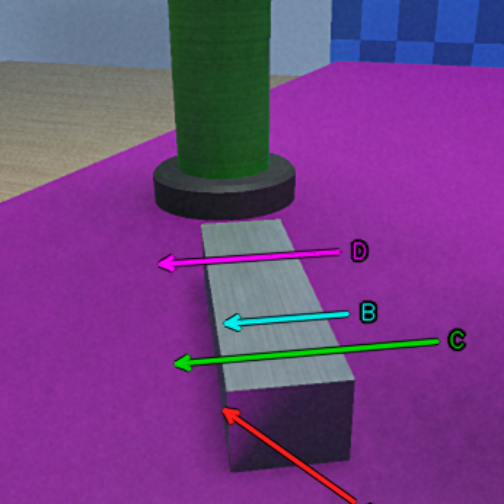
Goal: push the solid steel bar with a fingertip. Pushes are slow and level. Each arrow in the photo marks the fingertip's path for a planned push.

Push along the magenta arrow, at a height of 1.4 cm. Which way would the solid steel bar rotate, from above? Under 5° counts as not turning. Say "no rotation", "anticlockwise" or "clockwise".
anticlockwise

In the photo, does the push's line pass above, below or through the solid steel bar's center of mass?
Above it

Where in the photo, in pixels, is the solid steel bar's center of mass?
(260, 319)

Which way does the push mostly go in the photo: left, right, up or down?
left
